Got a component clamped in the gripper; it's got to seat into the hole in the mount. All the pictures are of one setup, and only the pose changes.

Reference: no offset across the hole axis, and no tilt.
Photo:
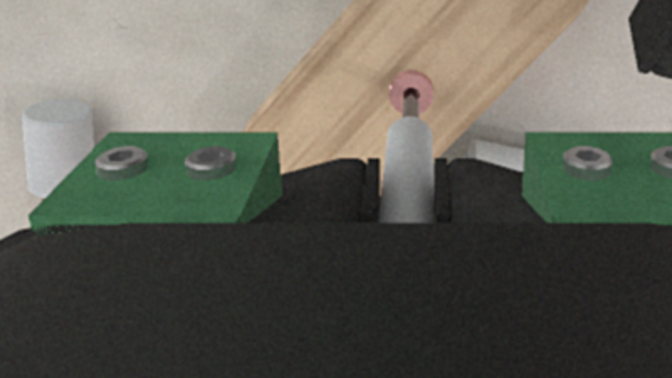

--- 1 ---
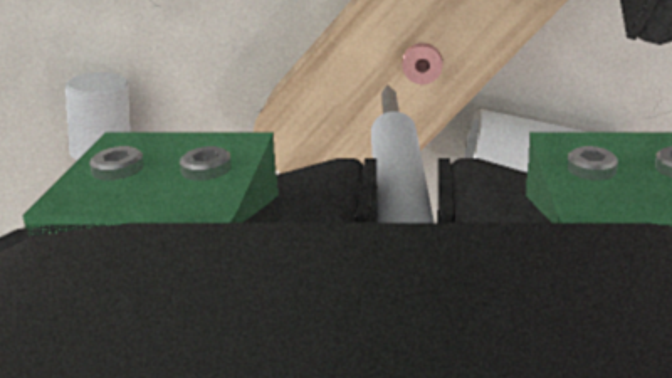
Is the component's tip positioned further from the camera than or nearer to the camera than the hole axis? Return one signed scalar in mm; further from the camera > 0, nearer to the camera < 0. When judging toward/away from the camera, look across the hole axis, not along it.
-0.9
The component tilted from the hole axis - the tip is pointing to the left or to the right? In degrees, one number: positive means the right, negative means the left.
-6
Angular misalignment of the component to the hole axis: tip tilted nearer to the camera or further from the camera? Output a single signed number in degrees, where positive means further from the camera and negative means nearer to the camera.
-3
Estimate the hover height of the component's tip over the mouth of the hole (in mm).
15.4 mm
